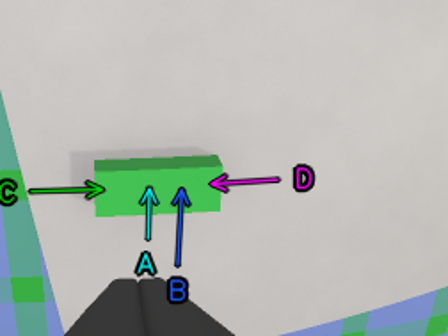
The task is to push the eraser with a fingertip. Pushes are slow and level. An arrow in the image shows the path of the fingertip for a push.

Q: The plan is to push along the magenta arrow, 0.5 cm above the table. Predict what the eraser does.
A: It slides along with almost no turn.
